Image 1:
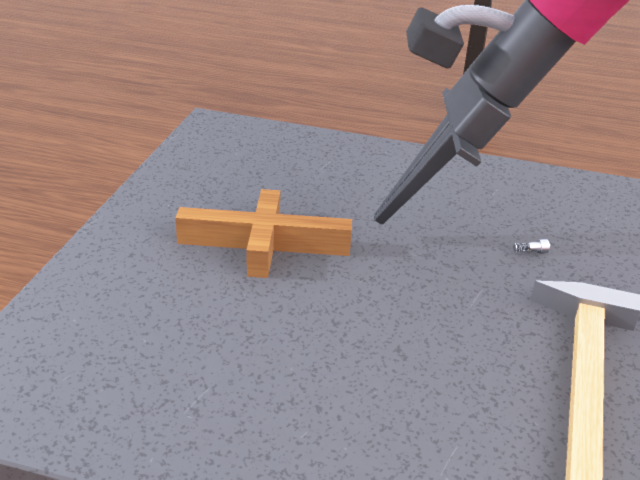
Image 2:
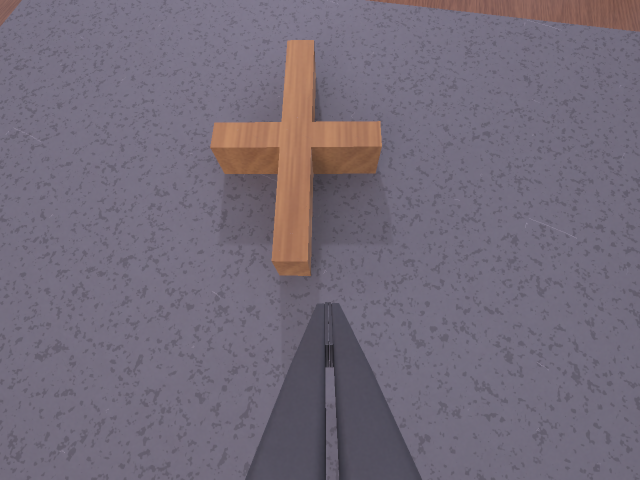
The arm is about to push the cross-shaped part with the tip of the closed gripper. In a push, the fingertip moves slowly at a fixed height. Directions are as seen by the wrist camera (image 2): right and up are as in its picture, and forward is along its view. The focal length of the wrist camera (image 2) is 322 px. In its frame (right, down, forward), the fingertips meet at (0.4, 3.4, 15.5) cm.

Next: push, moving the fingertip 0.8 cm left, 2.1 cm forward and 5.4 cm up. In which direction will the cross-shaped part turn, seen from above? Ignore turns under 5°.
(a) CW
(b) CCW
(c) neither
c

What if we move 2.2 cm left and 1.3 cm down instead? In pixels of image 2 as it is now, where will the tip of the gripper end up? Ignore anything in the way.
(283, 337)
